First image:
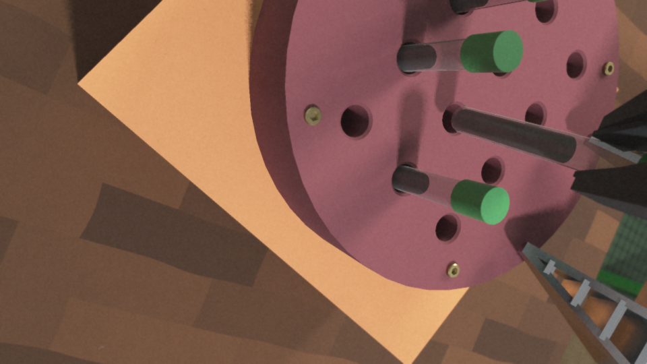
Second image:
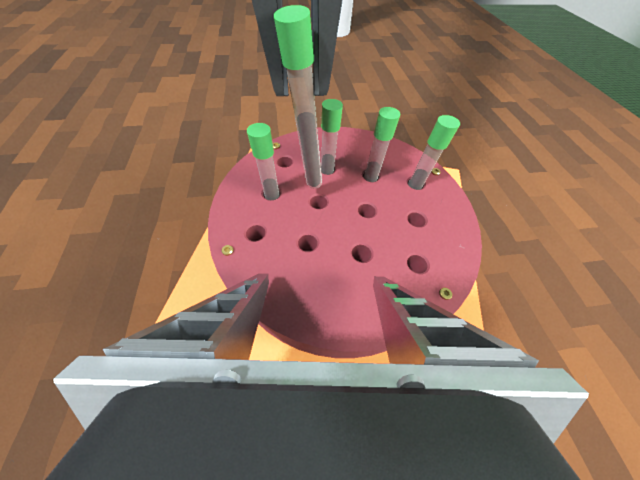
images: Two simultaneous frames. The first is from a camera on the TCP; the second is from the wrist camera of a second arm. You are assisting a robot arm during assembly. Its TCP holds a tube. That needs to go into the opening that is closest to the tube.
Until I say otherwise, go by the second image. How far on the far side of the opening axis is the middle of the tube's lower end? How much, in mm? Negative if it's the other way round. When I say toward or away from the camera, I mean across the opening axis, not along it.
+5.0

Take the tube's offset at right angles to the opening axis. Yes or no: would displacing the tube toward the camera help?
Yes

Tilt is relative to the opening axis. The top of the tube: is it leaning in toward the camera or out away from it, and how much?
In toward the camera, 5 degrees

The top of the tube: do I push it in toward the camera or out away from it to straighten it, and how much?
Out away from the camera, 5 degrees

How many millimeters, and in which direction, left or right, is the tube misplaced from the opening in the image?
2.6 mm, left

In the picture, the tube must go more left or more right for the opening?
More right
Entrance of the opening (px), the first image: [455, 119]
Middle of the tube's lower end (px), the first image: [460, 118]
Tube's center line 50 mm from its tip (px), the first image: [611, 162]
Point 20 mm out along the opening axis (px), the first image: [501, 123]
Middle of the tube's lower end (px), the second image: [314, 183]
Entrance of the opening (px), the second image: [318, 201]
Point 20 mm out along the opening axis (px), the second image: [319, 173]
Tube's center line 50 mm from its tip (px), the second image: [301, 86]
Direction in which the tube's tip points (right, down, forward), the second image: [0.07, 0.45, 0.89]
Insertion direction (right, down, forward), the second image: [-0.03, 0.52, 0.86]
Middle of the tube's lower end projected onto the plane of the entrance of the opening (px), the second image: [314, 194]
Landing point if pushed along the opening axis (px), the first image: [442, 117]
